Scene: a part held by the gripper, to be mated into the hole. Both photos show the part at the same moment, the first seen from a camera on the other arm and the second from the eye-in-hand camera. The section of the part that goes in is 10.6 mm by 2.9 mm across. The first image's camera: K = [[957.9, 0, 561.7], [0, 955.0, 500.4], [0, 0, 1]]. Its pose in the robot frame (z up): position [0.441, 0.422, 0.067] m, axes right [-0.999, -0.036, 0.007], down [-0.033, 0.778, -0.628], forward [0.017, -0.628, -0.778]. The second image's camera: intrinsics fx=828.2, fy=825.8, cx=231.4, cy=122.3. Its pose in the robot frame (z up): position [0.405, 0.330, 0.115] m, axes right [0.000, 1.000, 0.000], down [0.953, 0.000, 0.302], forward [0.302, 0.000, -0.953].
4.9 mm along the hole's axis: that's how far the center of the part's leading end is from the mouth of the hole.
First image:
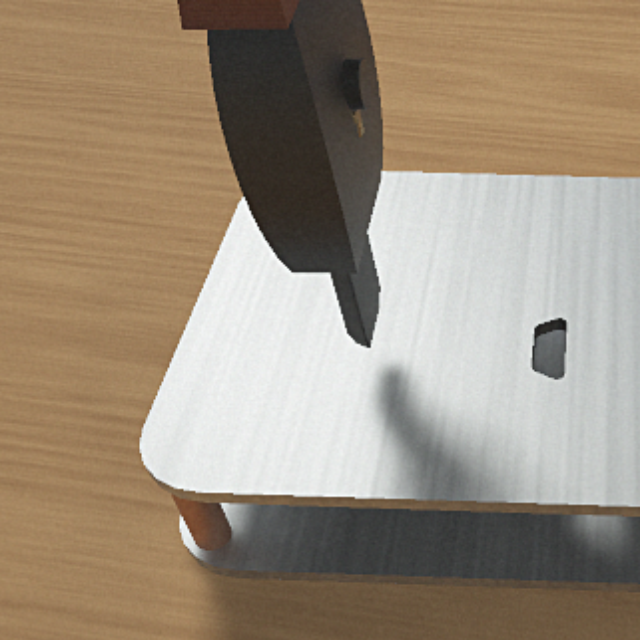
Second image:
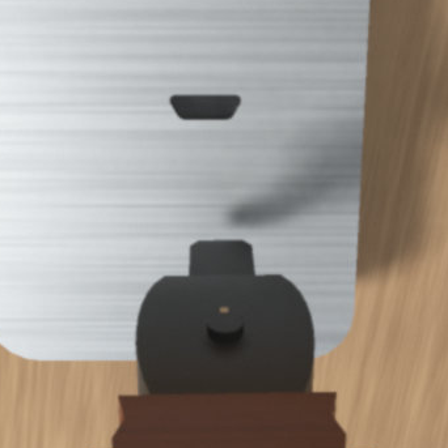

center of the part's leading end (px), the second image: x=220, y=245
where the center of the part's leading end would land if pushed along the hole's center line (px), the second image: x=221, y=233
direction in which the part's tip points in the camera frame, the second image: [-0.03, -0.34, 0.94]
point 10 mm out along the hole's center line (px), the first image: x=549, y=288
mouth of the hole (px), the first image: x=549, y=347
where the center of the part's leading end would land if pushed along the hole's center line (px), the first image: x=372, y=355
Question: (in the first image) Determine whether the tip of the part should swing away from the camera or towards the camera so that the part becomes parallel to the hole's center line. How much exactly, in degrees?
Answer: towards, 1°
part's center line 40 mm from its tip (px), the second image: x=226, y=395
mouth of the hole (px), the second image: x=205, y=107
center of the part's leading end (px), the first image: x=366, y=327
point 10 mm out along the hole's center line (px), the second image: x=203, y=125
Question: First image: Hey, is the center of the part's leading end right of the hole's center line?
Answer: no
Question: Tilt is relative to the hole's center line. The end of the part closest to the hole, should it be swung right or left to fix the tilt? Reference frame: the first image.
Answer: It should be swung left.
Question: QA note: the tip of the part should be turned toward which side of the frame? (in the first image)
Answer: Left
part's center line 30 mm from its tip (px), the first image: x=310, y=112
